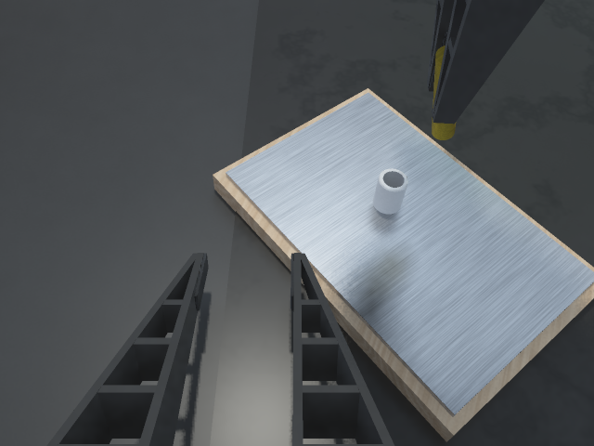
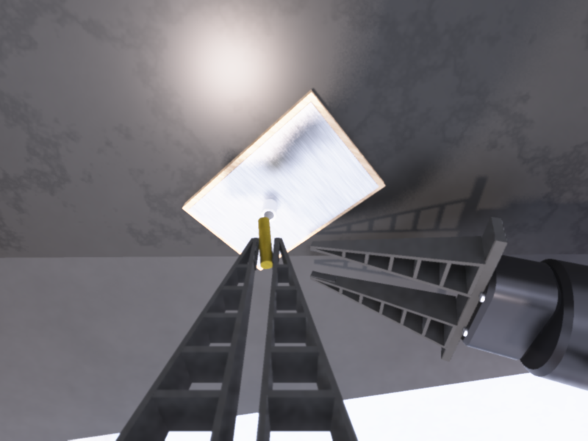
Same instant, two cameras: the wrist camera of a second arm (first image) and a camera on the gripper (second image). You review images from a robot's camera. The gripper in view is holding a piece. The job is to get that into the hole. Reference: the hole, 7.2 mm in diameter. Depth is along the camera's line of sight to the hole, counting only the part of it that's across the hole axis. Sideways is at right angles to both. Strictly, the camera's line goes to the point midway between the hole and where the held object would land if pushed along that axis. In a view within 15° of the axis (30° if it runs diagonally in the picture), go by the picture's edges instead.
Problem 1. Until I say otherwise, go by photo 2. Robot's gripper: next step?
Swing the piece's tail end 8.6 degrees left and 11.2 degrees towards the camera, pivoting on its tip. Shift the piece 2.7 mm right and 10.6 mm away from the camera. Then slide it straight in.

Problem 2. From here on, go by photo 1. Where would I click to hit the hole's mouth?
(393, 179)

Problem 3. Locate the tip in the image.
(443, 131)

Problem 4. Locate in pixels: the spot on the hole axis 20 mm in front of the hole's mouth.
(405, 137)

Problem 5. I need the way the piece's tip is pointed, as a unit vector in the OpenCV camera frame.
[0.18, 0.47, 0.86]

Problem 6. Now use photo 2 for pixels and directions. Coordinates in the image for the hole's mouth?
(268, 215)

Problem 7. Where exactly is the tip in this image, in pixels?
(263, 220)

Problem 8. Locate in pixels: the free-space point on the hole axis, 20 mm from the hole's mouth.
(266, 233)

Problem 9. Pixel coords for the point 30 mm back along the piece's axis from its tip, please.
(266, 262)

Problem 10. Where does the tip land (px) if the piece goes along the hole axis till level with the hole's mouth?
(266, 201)

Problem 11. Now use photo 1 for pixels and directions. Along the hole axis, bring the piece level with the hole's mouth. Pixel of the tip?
(425, 178)

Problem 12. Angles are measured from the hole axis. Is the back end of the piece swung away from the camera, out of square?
No

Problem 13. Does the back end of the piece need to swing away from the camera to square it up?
Yes
